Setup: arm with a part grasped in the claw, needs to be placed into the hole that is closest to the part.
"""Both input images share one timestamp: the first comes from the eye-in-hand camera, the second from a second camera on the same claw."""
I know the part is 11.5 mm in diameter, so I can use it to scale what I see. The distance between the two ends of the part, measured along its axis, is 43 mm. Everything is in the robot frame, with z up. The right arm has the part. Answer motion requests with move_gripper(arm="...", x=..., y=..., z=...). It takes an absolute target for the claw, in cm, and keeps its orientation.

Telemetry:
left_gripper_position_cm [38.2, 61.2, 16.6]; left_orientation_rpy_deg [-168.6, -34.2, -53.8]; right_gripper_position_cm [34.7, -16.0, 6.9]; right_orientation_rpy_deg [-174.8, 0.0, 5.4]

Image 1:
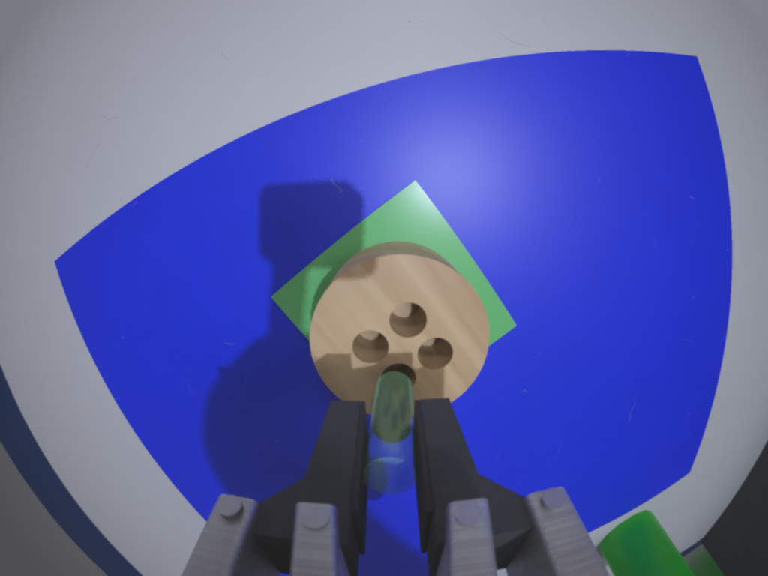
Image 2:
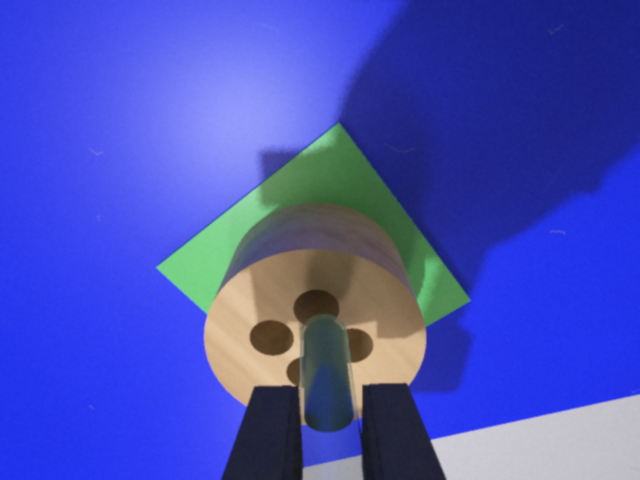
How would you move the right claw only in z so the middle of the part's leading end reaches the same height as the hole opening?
move_gripper(arm="right", x=34.7, y=-16.0, z=6.2)
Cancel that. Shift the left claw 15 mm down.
move_gripper(arm="left", x=38.2, y=61.2, z=15.1)
